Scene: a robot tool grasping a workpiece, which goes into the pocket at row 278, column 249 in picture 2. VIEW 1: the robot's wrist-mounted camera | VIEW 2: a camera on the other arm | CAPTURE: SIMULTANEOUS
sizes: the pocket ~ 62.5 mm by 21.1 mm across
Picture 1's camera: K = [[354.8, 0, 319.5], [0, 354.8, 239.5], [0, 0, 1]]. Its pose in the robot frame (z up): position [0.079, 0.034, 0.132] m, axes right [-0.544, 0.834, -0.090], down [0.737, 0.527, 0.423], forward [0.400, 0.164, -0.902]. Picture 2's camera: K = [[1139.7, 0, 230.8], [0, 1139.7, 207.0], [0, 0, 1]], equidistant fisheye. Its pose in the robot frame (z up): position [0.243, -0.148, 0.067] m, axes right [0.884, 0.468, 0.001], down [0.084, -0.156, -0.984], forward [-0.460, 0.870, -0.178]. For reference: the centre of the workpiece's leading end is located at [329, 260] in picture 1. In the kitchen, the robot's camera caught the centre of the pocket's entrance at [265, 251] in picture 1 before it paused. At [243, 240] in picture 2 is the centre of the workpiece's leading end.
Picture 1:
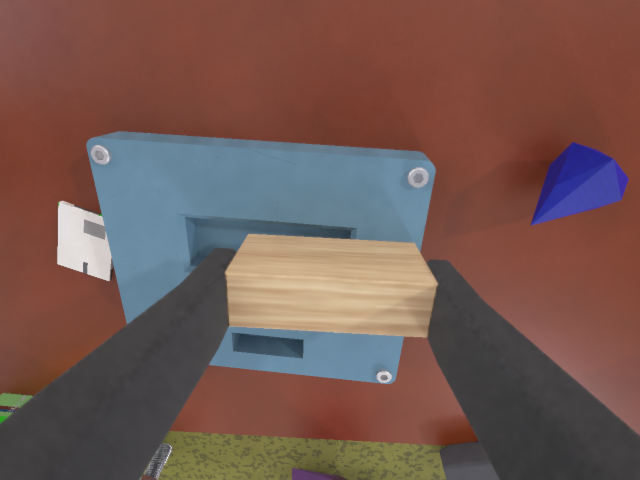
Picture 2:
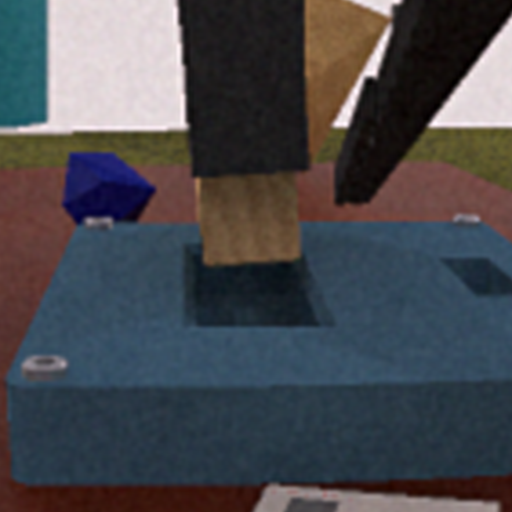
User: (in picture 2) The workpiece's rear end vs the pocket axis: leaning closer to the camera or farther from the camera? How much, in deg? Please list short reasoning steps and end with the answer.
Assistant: If it were straight, the workpiece would be seen about 78° from end-on
It's seen about 81° from end-on
Its rear end leans 81 - 78 = 3° farther from the camera, so its leading end points closer to the camera
=> 3° farther
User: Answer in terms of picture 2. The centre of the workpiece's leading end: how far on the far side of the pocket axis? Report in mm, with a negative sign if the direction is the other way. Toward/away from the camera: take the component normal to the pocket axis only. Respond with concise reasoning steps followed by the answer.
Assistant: Picture 2: leading end at [243, 240], pocket at [249, 278]
Picture 1: leading end at [329, 260], pocket at [265, 251]
Let g be the gap along the axis, d the offset away from picture 2's camera, and s the offset to the right in picture 2
s ≈ -1.2 mm
In picture 2 it looks 8.1 mm out along the axis: 0.97 g + 0.24 d = 8.1
In picture 1 it looks 22.3 mm across the axis (right is positive): 0.93 d + 0.36 s = 22.3
Solving: g = 2.3 mm, d = 24.4 mm
=> +24.4
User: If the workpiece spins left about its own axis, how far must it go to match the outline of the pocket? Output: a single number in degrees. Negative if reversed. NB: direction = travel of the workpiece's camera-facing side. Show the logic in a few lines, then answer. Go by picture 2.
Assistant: Across its leading end, its midline runs from [204, 243] to [283, 238]
Matched to the pocket, that would run from [204, 243] to [283, 238]
So it's rolled about 0°
=> 0
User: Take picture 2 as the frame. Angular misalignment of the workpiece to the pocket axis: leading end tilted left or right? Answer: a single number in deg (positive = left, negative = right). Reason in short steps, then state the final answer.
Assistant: Leading end at [243, 240]
10 mm back along its center line: [240, 193]
If it were straight, that would be at [243, 194]
The difference has a component of 2.9 px left
At about 4.74 px/mm, that's 2.9 / 4.74 = 0.6 mm
Its rear end leans asin(0.6 / 10) = 3° that way, so its leading end points right
=> -3
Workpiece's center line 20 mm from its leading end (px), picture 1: [329, 287]
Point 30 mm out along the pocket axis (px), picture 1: [243, 296]
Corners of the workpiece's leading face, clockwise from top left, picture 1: [250, 234], [412, 243], [405, 284], [251, 276]
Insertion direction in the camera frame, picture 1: [0.09, -0.42, 0.90]
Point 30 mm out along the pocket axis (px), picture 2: [249, 122]
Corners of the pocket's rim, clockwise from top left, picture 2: [192, 244], [289, 244], [323, 322], [196, 324]
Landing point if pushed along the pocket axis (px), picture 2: [243, 251]
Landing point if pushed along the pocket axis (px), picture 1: [330, 257]
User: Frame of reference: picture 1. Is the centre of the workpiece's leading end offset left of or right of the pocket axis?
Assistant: Right
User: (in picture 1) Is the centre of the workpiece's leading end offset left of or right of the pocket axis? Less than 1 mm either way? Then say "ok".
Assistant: Right
